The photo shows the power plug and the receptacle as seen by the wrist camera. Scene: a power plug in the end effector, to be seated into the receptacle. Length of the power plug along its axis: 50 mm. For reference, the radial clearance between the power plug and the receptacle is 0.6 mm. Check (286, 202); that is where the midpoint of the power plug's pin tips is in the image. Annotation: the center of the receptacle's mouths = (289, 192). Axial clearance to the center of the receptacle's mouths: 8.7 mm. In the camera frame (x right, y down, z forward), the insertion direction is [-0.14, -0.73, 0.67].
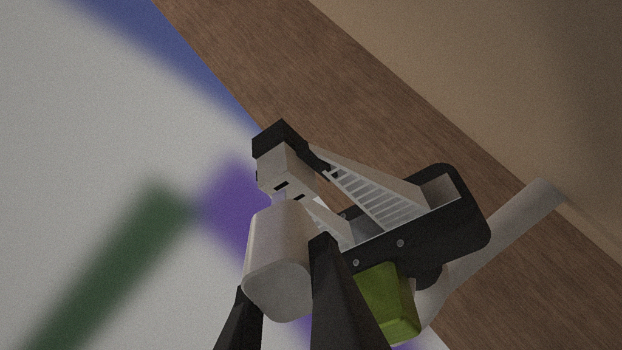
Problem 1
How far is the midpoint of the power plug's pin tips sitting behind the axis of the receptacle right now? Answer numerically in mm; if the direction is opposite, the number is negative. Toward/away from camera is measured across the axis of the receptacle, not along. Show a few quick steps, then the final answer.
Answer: Tip at (286, 202), receptacle at (289, 192)
Gap along the axis ≈ 8.7 mm
Pushed straight in, it lands at (284, 187)
Its miss has a component of 5.3 px toward the viewer
Scale that way ≈ 1.38 px/mm
Offset = 5.3 / 1.38 = 3.8 mm
Answer: -3.8
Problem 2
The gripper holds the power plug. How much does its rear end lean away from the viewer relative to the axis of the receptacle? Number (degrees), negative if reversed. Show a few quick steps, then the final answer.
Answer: If it were straight, the power plug would be seen about 52° from end-on
It's seen about 34° from end-on
Its rear end leans 52 - 34 = 18° toward the viewer, so its tip points away from the viewer
Answer: -18
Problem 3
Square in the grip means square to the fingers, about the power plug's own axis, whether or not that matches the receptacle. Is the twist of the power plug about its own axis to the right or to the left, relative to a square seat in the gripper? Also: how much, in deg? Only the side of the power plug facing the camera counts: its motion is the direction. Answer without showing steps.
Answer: 10° right
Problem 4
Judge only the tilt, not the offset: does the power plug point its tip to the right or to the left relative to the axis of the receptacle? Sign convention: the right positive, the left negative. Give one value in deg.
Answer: 4
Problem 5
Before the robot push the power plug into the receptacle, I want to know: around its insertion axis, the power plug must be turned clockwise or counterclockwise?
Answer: Counterclockwise
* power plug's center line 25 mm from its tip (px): (286, 239)
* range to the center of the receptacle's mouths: 15.0 cm
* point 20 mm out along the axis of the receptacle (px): (294, 228)
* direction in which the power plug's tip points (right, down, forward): [-0.06, -0.48, 0.87]
